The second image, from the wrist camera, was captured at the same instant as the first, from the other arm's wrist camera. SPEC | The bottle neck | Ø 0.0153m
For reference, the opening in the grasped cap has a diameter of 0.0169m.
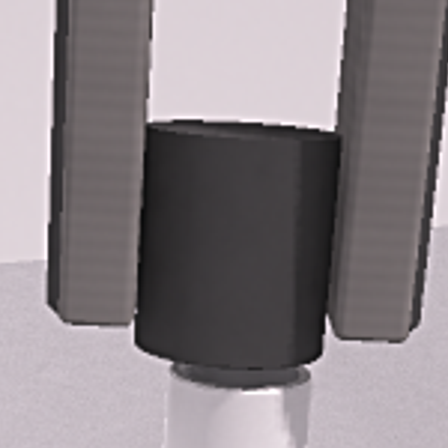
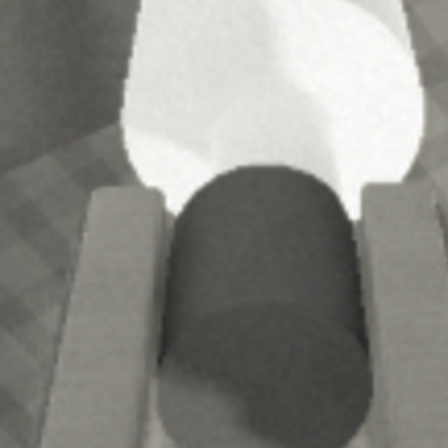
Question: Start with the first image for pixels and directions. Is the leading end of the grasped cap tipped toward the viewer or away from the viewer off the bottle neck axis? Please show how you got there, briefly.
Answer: If it were straight, the grasped cap would be seen about 75° from end-on
It's seen about 78° from end-on
Its back end leans 78 - 75 = 3° away from the viewer, so its leading end points toward the viewer
Answer: Toward
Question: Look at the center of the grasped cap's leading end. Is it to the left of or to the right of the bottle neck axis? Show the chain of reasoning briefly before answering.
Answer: Leading end at (227, 348), bottle neck at (240, 370)
Gap along the axis ≈ 2.0 mm
Pushed straight on, it lands at (226, 367)
Its miss has a component of 14.5 px to the left
Scale that way ≈ 9.53 px/mm
Offset = 14.5 / 9.53 = 1.5 mm
Answer: Left
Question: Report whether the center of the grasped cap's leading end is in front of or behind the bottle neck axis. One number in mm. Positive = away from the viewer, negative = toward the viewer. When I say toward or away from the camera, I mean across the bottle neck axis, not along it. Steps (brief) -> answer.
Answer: The first image: leading end at (227, 348), bottle neck at (240, 370)
The second image: leading end at (263, 241), bottle neck at (276, 236)
Let g be the gap along the axis, d the offset away from the first image's camera, and s the offset to the right in the first image
s ≈ -1.5 mm
In the first image it looks 2.1 mm out along the axis: 0.96 g + 0.27 d = 2.1
In the second image it looks 0.5 mm out along the axis: 0.63 g - 0.78 d + 0.04 s = 0.5
Solving: g = 1.9 mm, d = 0.9 mm
Answer: 0.9
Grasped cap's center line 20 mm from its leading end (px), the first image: (242, 154)
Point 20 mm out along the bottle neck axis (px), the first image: (255, 177)
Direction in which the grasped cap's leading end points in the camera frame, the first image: [-0.05, 0.94, 0.32]
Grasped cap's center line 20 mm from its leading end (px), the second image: (264, 373)
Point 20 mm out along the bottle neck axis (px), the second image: (279, 374)
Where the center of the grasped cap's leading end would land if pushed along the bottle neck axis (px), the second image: (263, 229)
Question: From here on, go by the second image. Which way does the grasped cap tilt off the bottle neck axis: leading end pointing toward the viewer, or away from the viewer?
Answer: Away
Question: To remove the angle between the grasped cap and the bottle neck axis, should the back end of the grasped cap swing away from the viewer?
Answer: Yes
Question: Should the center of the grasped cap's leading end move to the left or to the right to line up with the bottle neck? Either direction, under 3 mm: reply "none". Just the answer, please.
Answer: none
